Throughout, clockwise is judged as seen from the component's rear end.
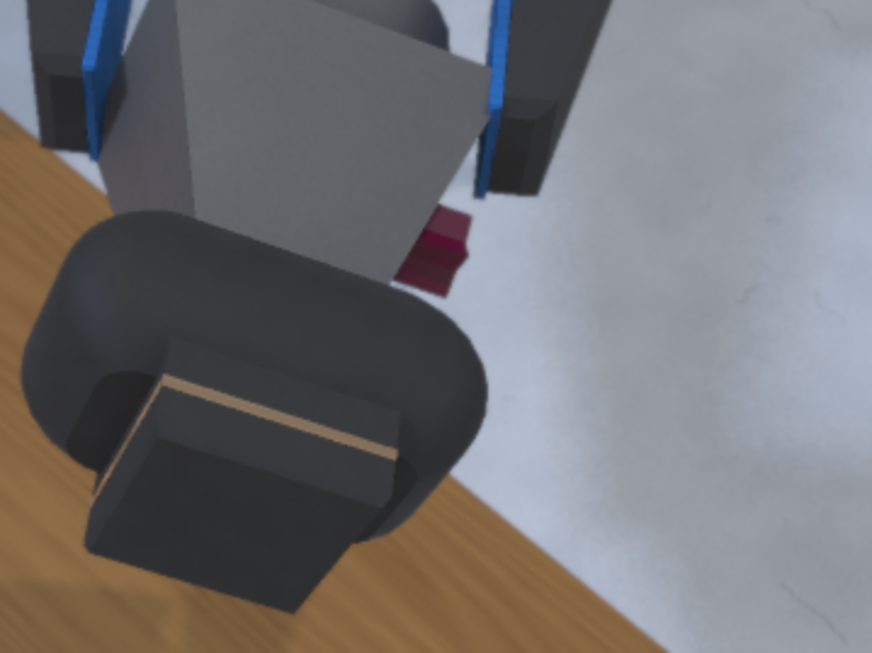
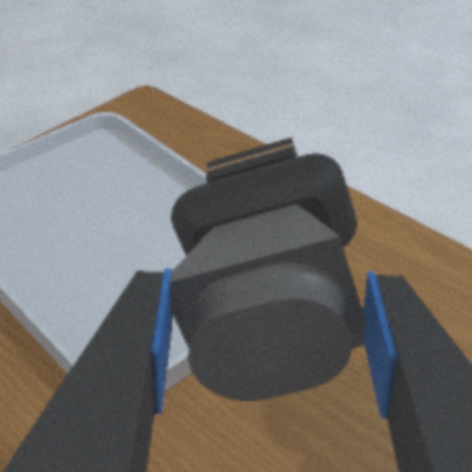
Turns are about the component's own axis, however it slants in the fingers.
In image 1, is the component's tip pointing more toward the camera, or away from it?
Toward
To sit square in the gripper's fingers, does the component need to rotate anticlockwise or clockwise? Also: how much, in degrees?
19° clockwise
